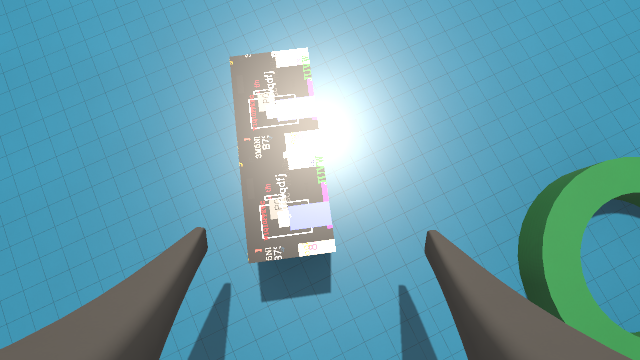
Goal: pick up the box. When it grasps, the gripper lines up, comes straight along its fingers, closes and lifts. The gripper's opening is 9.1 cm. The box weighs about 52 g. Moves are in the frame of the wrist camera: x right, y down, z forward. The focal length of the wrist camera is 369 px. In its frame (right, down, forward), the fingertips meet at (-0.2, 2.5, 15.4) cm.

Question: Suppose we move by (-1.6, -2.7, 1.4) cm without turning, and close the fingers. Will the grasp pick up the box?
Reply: Yes

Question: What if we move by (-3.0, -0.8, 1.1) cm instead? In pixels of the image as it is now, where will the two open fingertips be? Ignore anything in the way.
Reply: (146, 217) and (350, 219)

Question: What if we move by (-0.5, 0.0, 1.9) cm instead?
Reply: (207, 231) and (402, 234)

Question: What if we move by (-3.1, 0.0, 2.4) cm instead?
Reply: (158, 230) and (347, 232)
